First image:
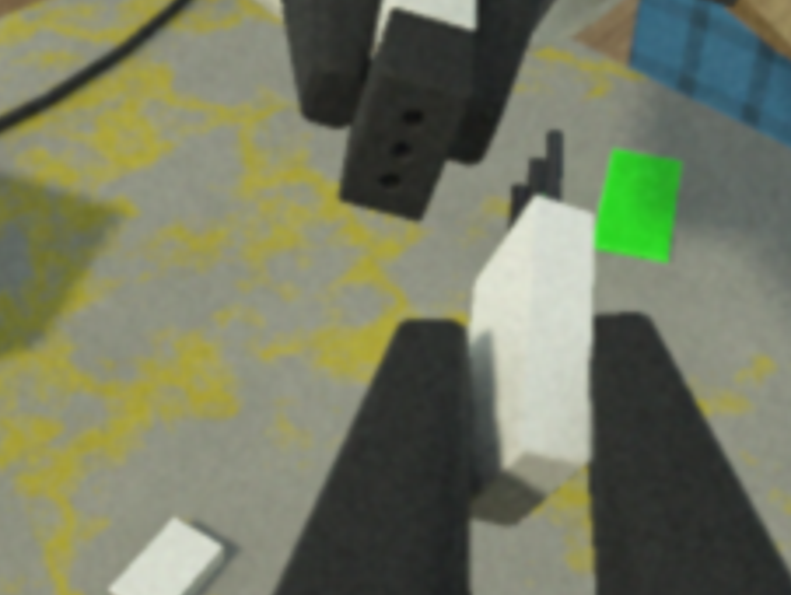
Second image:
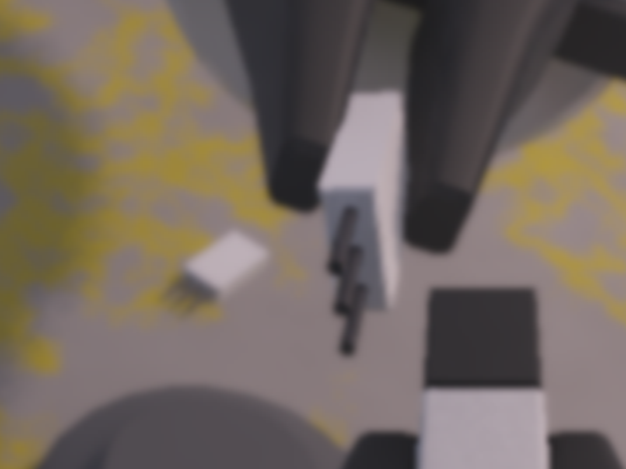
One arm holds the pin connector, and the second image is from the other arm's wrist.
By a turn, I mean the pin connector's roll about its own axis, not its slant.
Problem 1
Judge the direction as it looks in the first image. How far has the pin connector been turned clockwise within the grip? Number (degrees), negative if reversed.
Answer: 25

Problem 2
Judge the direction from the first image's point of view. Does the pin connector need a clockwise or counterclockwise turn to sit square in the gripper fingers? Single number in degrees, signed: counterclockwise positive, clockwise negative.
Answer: 25

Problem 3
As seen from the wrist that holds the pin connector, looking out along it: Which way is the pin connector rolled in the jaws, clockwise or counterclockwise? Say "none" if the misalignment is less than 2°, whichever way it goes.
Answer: Clockwise

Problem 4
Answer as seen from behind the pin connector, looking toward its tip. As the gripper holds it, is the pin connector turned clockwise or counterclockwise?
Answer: Clockwise
